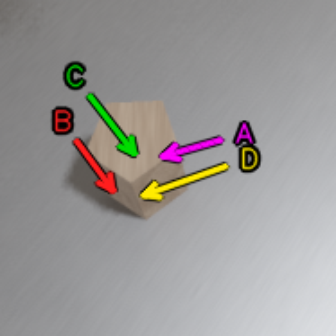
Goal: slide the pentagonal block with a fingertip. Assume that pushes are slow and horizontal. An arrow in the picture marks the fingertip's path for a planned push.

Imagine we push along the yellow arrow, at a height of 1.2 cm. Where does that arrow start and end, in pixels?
From [225, 166] to [143, 195]

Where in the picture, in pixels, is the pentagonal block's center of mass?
[140, 158]

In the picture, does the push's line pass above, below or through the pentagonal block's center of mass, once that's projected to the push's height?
Below it

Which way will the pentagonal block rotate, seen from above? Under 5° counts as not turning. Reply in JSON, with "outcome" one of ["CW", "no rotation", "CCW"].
{"outcome": "CW"}
